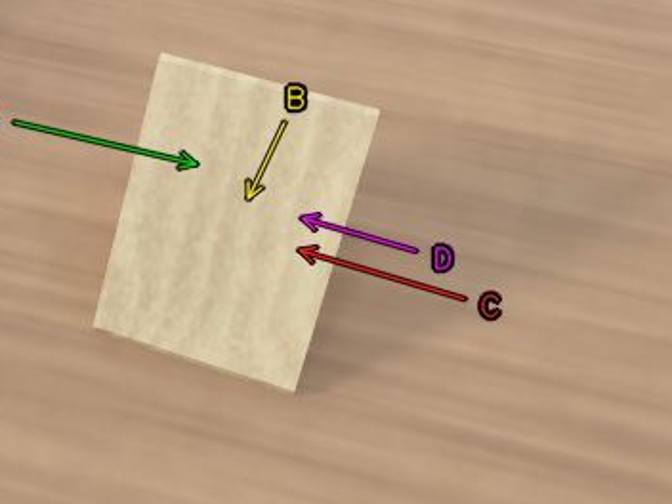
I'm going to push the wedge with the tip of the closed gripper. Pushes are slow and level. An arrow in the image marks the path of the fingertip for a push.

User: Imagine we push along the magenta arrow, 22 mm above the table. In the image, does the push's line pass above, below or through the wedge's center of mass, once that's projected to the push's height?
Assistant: Through it

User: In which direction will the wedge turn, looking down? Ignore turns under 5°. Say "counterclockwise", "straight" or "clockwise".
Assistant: straight
